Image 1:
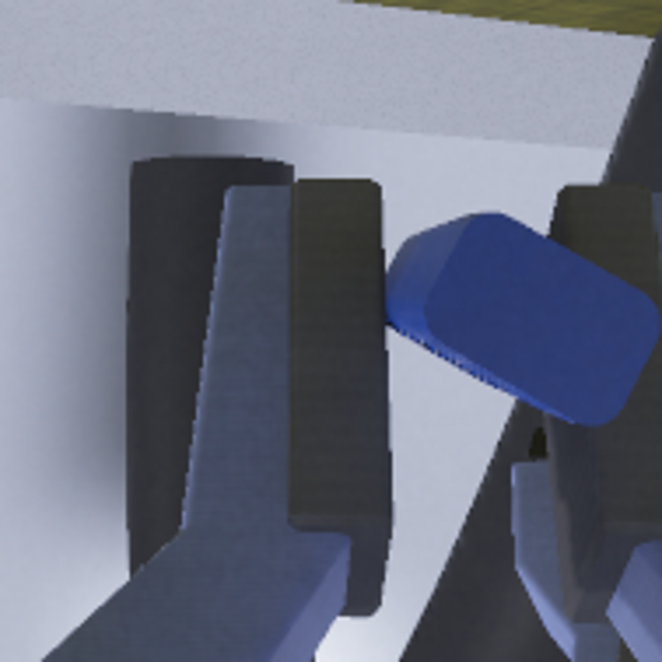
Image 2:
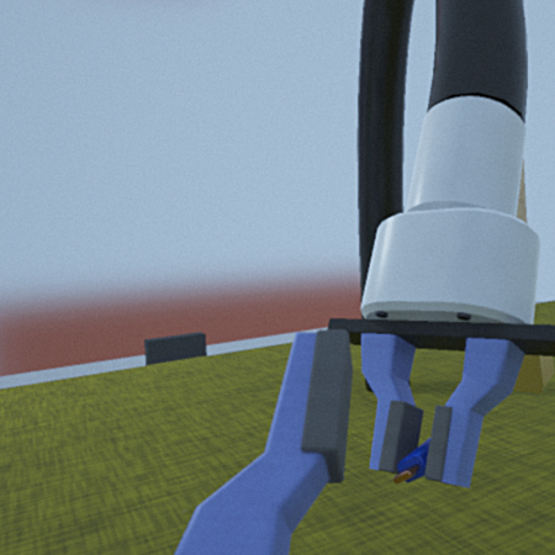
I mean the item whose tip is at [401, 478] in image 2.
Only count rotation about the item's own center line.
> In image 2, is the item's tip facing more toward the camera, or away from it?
toward
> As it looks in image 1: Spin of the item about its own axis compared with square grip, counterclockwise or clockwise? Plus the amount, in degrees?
29° clockwise
